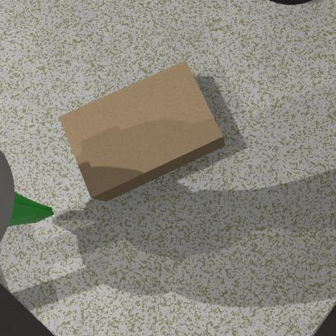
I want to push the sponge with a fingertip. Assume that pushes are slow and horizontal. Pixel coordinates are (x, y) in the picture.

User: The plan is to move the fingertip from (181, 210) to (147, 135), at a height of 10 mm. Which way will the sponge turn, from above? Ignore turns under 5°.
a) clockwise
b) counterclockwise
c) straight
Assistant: c
